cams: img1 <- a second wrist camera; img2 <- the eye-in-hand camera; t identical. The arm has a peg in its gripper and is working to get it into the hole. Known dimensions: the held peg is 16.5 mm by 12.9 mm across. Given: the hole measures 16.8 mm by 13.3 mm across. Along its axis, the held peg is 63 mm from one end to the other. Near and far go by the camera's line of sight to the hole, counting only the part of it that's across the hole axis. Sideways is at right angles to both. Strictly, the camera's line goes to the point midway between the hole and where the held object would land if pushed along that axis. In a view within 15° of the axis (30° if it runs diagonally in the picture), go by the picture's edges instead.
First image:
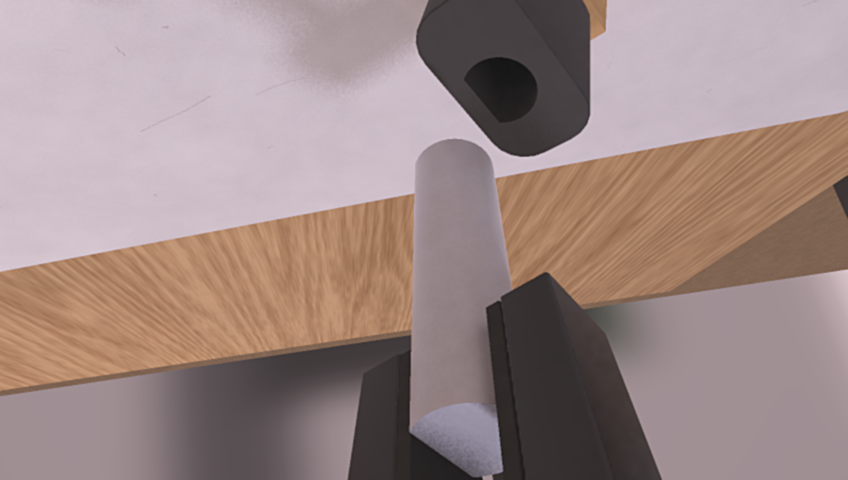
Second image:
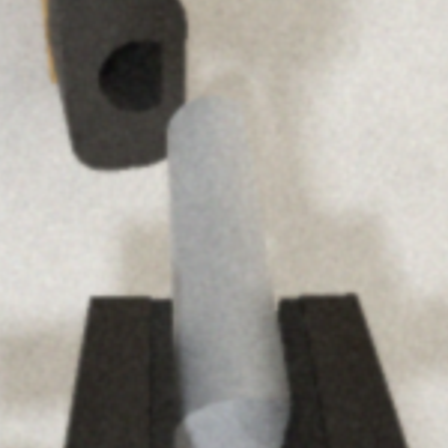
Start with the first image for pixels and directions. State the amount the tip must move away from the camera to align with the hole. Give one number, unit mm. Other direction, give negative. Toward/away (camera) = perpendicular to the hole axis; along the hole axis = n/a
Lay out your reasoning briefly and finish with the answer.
The first image: tip at (453, 173), hole at (499, 91)
The second image: tip at (213, 135), hole at (139, 76)
Let g be the gap along the axis, d the offset away from the first image's camera, and s the offset to the right in the first image
s ≈ -6.1 mm
In the first image it looks 17.7 mm out along the axis: 0.54 g + 0.84 d + 0.03 s = 17.7
In the second image it looks 14.5 mm out along the axis: 0.52 g - 0.37 d - 0.77 s = 14.5
Solving: g = 23.3 mm, d = 6.3 mm
Final answer: -6.3
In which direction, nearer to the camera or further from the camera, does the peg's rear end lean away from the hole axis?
Nearer
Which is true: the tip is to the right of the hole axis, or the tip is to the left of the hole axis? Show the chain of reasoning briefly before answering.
Tip at (453, 173), hole at (499, 91)
Gap along the axis ≈ 23.2 mm
Pushed straight in, it lands at (468, 109)
Its miss has a component of 27.1 px to the left
Scale that way ≈ 4.42 px/mm
Offset = 27.1 / 4.42 = 6.1 mm
Final answer: Left
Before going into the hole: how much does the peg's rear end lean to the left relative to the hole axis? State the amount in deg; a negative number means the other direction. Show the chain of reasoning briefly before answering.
Tip at (453, 173)
50 mm back along its center line: (465, 362)
If it were straight, that would be at (405, 383)
The difference has a component of 54.5 px to the right
At about 6.75 px/mm, that's 54.5 / 6.75 = 8.1 mm
Its rear end leans asin(8.1 / 50) = 9° that way, so its tip points to the left
Final answer: -9
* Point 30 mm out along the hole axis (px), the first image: (484, 177)
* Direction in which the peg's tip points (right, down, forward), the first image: [0.00, -0.63, 0.78]
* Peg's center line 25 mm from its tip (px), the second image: (222, 226)
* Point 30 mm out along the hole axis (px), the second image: (173, 163)
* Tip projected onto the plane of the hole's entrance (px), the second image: (181, 72)
